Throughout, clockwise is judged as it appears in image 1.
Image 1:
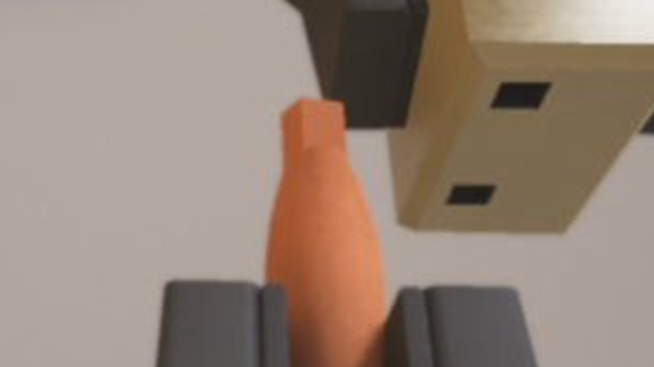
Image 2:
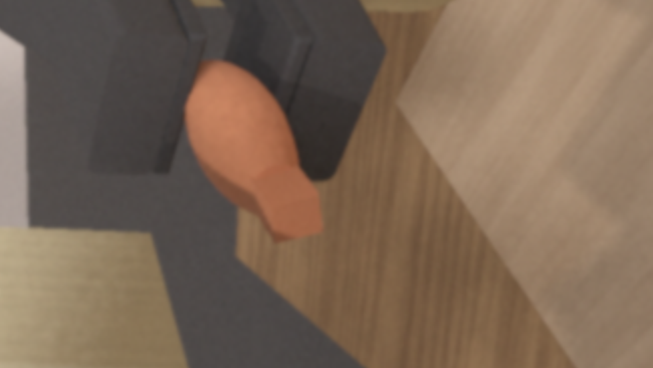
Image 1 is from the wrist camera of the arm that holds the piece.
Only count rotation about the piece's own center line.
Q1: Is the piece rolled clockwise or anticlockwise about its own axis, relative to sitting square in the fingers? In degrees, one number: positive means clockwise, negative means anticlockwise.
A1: 20
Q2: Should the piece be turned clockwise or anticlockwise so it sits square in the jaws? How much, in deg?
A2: 20° anticlockwise
